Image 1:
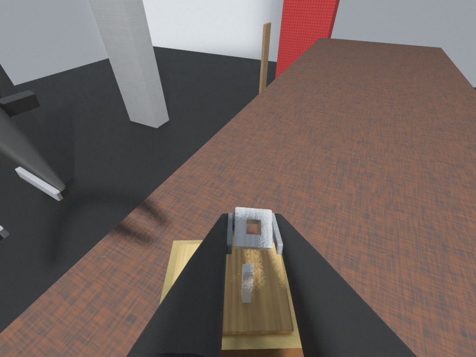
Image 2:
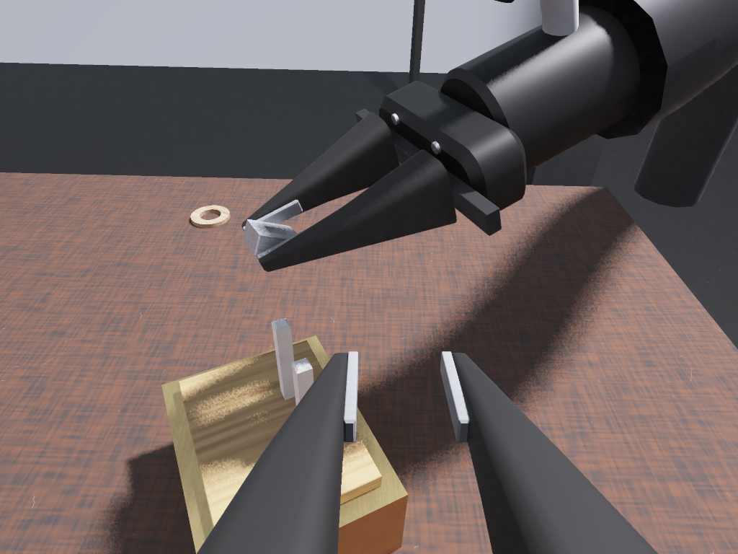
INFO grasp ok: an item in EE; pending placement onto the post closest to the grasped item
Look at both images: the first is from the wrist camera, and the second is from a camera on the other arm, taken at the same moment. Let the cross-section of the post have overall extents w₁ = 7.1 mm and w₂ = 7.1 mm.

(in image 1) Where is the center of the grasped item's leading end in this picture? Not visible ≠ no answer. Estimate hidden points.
(250, 230)

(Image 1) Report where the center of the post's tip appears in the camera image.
(247, 268)

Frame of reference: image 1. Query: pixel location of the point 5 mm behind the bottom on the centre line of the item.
(252, 228)

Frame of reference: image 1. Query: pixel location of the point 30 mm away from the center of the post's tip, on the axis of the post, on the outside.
(249, 243)

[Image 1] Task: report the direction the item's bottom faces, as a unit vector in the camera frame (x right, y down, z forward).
[-0.16, 0.42, 0.89]

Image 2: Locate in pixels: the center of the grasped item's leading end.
(270, 250)

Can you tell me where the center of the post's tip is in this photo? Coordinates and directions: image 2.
(280, 322)

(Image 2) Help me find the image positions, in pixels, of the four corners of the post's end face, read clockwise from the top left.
(274, 321), (284, 318), (287, 324), (277, 327)

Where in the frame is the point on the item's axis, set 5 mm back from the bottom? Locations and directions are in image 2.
(273, 239)

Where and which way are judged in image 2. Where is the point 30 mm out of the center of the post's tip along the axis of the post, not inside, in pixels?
(274, 271)

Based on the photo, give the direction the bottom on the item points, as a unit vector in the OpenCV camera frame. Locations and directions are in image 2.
[-0.30, 0.91, 0.31]

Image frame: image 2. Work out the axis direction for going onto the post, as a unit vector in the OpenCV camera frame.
[-0.02, 0.79, 0.61]

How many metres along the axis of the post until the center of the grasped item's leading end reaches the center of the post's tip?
0.0414 m

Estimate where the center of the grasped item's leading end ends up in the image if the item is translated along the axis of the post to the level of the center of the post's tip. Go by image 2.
(279, 323)

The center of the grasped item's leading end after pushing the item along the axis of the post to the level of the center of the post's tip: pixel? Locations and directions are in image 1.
(247, 267)

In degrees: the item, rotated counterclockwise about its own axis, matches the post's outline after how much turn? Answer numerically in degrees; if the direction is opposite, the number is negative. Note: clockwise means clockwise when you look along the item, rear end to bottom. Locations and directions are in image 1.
1

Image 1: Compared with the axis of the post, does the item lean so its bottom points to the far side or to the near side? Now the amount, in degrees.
Far side, 22 degrees

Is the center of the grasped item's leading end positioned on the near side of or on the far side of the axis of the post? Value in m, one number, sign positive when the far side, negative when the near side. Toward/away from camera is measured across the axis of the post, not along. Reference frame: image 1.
0.0006

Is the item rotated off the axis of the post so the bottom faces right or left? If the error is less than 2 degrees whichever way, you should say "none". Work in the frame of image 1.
Left

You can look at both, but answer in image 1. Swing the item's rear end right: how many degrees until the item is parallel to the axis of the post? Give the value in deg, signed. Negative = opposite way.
-11
